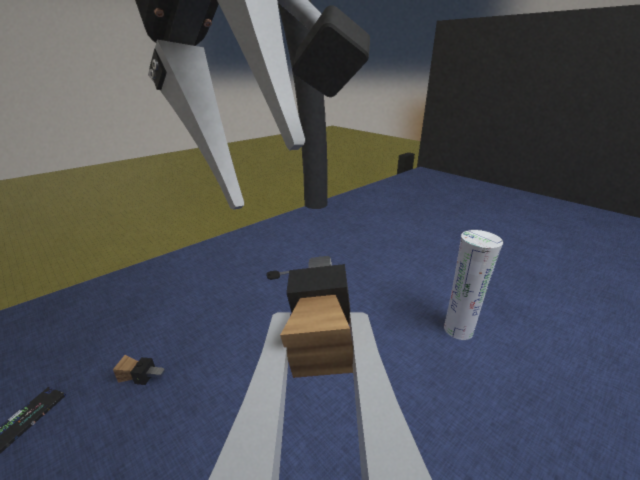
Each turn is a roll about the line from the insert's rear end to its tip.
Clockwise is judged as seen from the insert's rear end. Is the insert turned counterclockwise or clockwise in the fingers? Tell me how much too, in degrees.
Counterclockwise, 8.2°
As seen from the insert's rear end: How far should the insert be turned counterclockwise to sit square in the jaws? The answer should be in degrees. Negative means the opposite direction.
-8.2
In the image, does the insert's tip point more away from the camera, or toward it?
Away
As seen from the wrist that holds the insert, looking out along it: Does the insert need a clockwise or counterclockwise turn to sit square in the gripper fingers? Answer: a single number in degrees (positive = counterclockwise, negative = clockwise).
-8.2
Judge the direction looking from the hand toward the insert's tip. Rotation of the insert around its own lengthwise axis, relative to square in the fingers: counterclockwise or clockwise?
Counterclockwise
